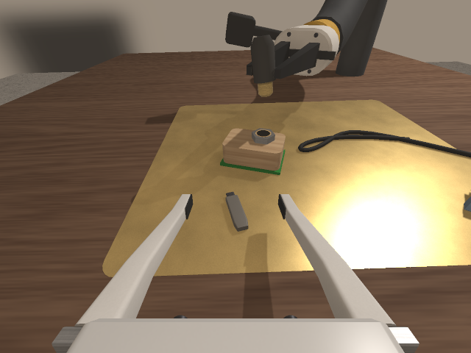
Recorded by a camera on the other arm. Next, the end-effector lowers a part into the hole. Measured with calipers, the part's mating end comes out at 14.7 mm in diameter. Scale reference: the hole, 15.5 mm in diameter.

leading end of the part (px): [265, 95]
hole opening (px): [263, 133]
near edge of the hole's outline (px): [263, 136]
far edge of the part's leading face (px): [266, 94]
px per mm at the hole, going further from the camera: 0.4
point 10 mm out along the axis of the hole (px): [263, 125]
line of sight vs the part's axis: 76°
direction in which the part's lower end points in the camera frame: [0.16, 0.82, 0.56]
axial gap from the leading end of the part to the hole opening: 43 mm
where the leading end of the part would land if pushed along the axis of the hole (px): [263, 133]
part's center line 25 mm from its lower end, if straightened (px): [267, 68]
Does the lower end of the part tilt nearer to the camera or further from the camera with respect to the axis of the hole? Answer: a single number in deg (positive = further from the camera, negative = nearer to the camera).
-4
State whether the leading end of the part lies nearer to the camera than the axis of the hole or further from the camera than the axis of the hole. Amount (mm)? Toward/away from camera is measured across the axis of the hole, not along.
Unclear from this view: probably between 4 mm nearer and 7 mm further. A closer look or another angle would help.
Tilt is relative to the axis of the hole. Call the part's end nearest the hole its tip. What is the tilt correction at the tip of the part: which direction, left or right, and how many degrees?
Left, 8°
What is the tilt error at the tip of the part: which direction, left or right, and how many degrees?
Right, 8°
